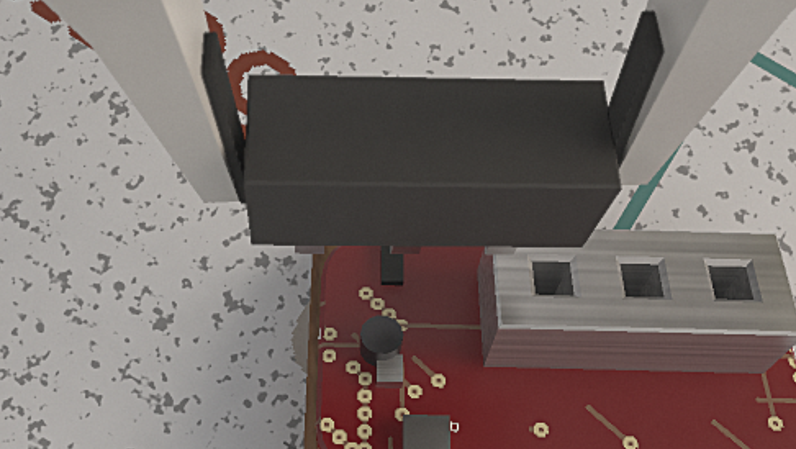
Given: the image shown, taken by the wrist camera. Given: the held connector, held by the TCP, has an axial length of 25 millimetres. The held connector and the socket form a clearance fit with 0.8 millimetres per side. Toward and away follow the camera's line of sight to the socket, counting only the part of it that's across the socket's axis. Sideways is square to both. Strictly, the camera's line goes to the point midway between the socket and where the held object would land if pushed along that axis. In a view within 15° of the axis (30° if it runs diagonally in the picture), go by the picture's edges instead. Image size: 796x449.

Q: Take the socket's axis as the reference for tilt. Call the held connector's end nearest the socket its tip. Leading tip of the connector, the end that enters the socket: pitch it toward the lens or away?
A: Toward the lens

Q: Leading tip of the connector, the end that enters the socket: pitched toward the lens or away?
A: Away

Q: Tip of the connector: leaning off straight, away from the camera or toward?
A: Away

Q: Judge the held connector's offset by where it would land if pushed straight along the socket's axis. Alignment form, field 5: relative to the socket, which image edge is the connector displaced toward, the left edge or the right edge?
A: Left edge

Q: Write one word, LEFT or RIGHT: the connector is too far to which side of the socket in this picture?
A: LEFT

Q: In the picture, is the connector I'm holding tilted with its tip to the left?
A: Yes

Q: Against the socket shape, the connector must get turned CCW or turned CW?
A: CW

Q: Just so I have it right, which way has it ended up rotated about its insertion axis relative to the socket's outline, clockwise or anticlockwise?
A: Anticlockwise

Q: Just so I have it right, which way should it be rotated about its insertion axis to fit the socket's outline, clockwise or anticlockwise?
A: Clockwise
